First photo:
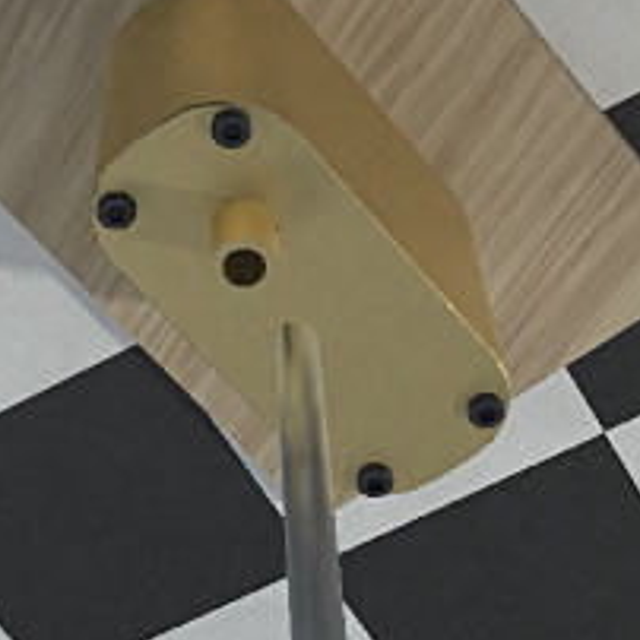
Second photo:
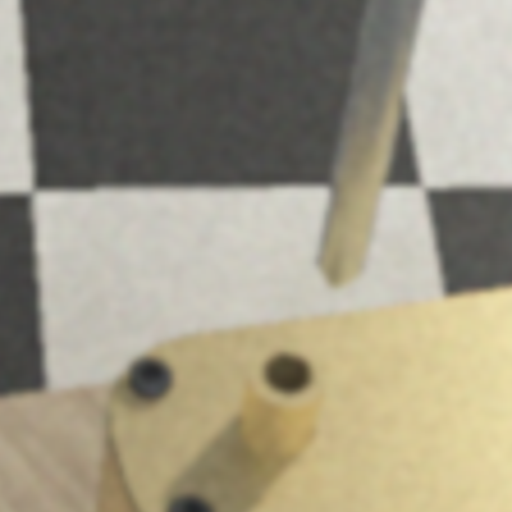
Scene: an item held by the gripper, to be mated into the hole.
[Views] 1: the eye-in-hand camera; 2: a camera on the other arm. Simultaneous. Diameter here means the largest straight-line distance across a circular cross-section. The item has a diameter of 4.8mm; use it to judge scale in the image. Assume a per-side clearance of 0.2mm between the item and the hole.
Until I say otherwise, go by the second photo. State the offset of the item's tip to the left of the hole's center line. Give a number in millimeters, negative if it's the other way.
-2.9
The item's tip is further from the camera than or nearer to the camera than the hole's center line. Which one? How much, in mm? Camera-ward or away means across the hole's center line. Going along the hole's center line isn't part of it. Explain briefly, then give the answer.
The second photo: tip at [336, 281], hole at [287, 373]
The first photo: tip at [294, 326], hole at [243, 267]
Let g be the gap along the axis, d the offset away from the second photo's camera, and s the offset to the right in the second photo
s ≈ 2.9 mm
In the second photo it looks 9.6 mm out along the axis: 0.61 g + 0.8 d - 0.01 s = 9.6
In the first photo it looks 5.4 mm across the axis (right is positive): 0.98 d + 0.22 s = 5.4
Solving: g = 9.4 mm, d = 4.9 mm
So: further, 4.9 mm
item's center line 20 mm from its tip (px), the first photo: [303, 439]
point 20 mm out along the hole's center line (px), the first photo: [247, 370]
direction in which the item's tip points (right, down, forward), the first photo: [-0.01, -0.44, 0.90]
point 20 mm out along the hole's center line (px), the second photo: [313, 243]
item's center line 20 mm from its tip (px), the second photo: [366, 142]
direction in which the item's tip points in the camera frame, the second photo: [-0.10, 0.57, 0.82]
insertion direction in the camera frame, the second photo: [-0.10, 0.57, 0.82]
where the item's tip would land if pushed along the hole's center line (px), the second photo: [324, 341]
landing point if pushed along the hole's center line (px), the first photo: [291, 279]
